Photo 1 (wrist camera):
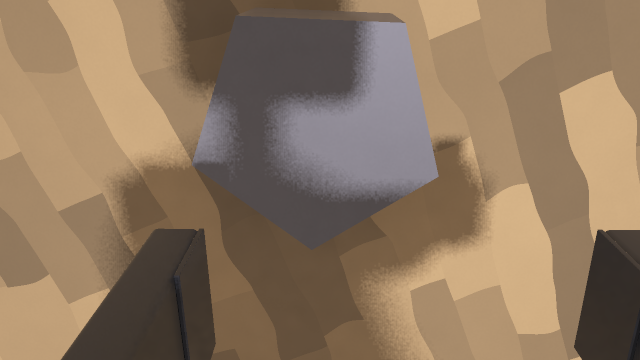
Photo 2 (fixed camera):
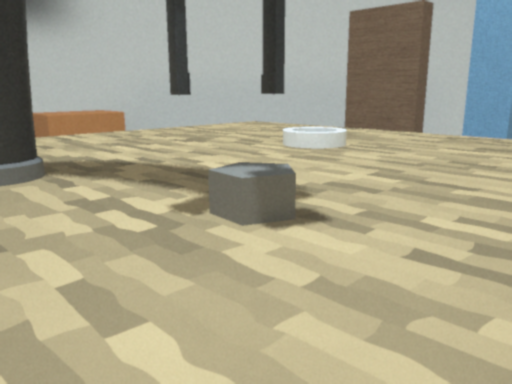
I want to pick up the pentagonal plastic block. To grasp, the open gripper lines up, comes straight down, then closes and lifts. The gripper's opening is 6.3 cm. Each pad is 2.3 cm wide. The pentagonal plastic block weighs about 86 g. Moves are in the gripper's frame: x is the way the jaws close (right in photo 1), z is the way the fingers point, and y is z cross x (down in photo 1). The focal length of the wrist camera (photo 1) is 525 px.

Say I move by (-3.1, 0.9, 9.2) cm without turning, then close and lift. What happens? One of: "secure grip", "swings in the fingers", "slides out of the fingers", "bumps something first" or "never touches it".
bumps something first

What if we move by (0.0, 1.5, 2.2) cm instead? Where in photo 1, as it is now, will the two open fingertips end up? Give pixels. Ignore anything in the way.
(239, 291) and (527, 293)

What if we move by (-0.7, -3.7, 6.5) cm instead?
(228, 27) and (471, 25)

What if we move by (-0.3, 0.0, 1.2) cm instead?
(208, 253) and (539, 255)

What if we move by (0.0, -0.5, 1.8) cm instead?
(228, 216) and (548, 217)

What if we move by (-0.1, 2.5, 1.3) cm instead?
(227, 355) and (530, 358)

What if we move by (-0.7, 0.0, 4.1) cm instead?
(219, 194) and (479, 194)
